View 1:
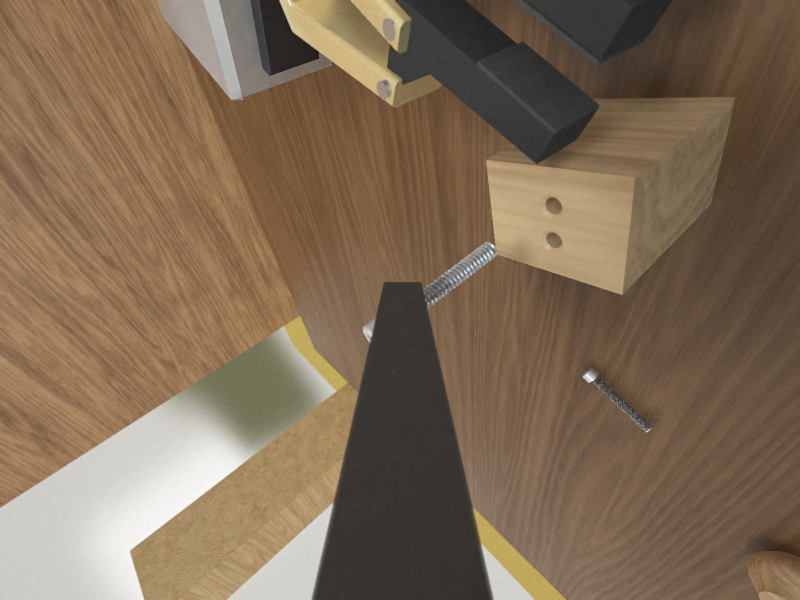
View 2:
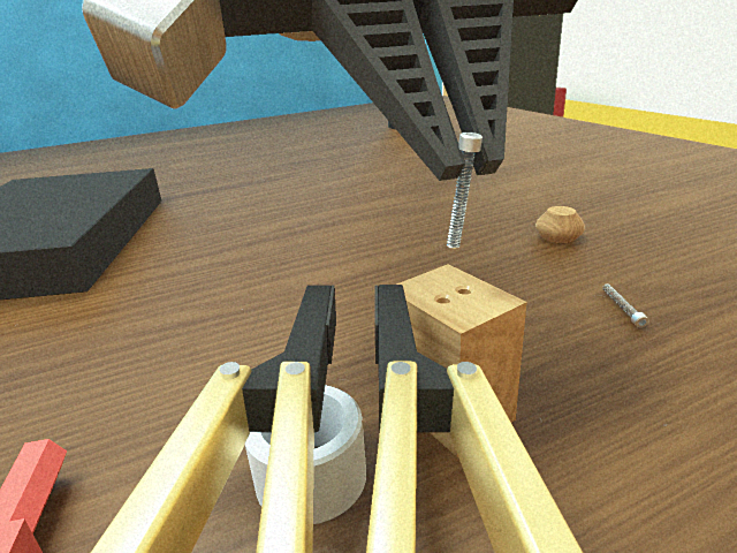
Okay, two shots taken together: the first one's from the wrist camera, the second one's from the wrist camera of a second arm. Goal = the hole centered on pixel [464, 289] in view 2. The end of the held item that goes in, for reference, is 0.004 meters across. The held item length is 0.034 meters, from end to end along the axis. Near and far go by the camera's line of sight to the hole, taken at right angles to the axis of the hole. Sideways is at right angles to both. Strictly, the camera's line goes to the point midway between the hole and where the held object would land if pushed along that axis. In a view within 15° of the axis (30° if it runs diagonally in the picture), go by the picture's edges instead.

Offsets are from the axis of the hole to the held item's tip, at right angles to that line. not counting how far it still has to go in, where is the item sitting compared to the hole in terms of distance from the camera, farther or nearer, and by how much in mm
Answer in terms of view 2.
nearer, 7.2 mm
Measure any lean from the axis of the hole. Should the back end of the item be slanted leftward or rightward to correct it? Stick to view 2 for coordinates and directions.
It should be slanted leftward.
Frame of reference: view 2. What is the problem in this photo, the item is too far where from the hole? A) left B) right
A
